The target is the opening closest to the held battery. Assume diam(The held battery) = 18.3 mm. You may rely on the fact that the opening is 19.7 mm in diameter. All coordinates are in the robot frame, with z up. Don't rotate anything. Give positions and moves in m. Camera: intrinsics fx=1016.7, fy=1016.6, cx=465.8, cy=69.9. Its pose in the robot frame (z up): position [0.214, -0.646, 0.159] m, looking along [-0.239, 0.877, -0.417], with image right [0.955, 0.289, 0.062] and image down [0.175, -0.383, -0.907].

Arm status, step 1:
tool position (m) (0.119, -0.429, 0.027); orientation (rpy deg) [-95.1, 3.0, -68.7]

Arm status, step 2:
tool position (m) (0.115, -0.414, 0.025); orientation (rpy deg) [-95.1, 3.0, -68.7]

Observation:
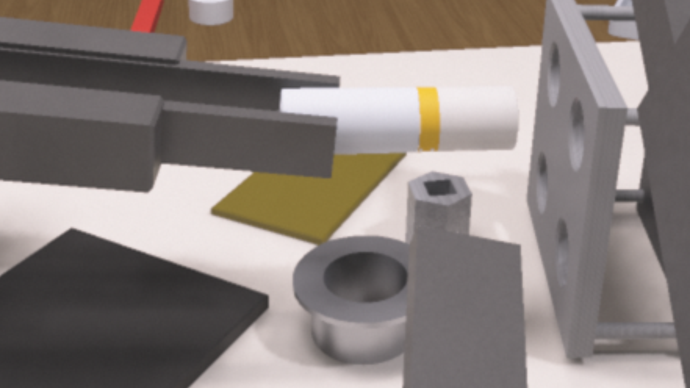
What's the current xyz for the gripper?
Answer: (0.115, -0.414, 0.025)

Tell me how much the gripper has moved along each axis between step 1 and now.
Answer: (-0.004, 0.015, -0.002)

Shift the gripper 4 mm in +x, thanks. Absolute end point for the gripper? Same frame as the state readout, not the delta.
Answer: (0.119, -0.414, 0.025)

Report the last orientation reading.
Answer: [-95.1, 3.0, -68.7]
